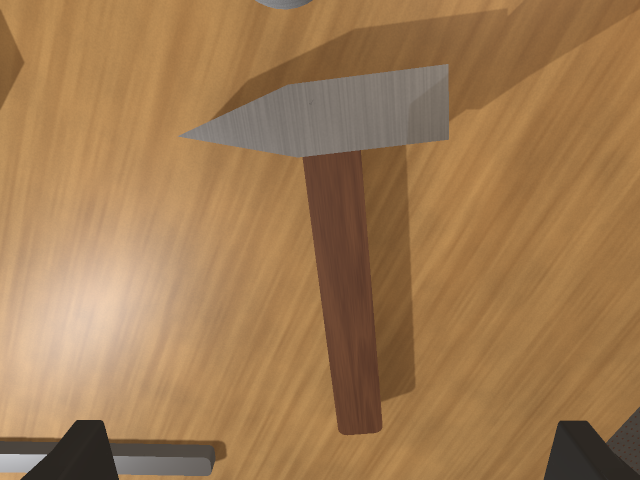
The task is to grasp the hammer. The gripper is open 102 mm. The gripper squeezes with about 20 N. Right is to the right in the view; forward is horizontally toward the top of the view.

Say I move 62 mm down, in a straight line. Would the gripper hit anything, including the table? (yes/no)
no

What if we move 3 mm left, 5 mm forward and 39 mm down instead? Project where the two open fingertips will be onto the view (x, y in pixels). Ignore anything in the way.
(163, 335) and (474, 334)
